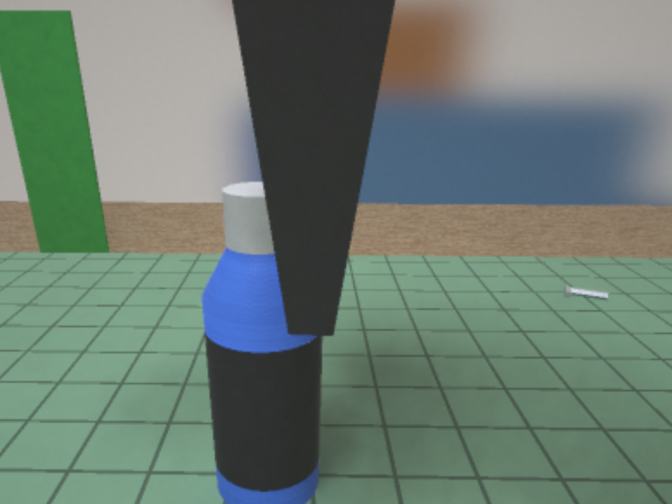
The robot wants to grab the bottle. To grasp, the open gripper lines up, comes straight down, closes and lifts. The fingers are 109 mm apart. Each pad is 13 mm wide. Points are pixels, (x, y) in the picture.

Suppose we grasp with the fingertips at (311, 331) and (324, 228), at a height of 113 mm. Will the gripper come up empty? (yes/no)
yes
